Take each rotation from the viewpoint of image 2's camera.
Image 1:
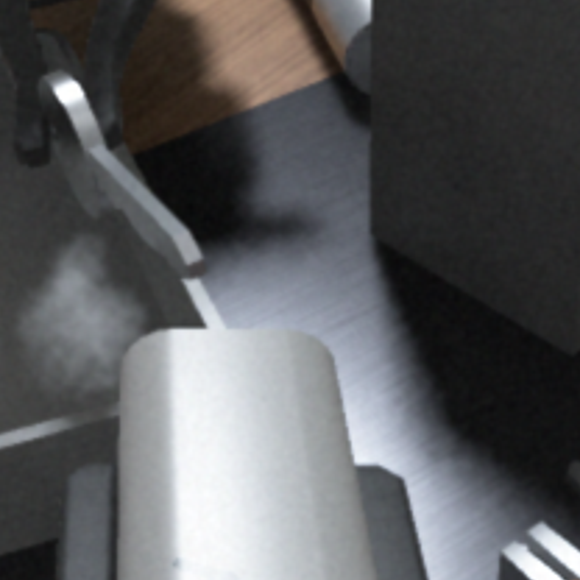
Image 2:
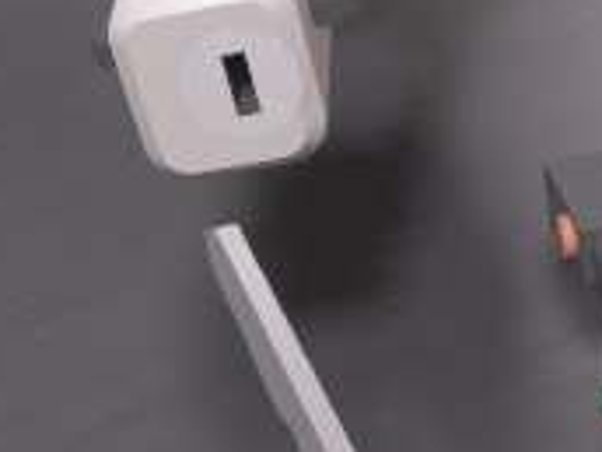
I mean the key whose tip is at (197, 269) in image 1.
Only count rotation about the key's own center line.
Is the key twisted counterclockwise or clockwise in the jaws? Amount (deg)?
clockwise, 1 degree
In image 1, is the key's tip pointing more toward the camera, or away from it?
toward
